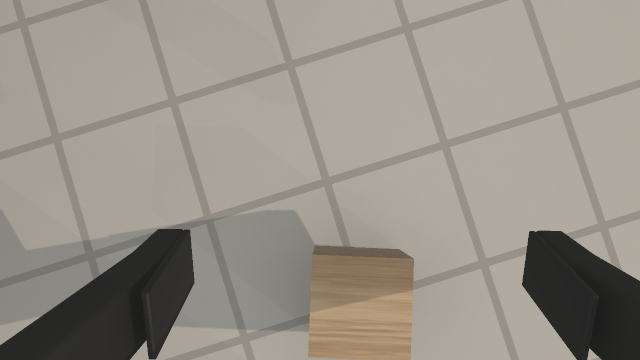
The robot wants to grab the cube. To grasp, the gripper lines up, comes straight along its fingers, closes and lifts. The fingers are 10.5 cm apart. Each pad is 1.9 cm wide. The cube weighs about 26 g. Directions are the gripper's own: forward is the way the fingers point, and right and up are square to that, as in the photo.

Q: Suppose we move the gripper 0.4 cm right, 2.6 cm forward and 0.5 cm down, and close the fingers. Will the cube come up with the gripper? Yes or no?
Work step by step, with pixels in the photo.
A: Open fingertips: [222, 237] and [508, 239]
Their height above the table: 2.4 cm
Way in: clear.
The fingers overlap it by 1.6 cm from their tips.
Width at the pads: 3.5 cm
Once gripped, the pads press on it head-on.
Weight: about 26 g
Center of mass: [358, 298]
The pads can hold that.
Answer: Yes

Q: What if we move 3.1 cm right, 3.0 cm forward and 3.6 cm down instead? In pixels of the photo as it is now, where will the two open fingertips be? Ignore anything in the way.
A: [297, 304] and [564, 306]

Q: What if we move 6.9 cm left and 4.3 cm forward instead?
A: [48, 207] and [311, 208]
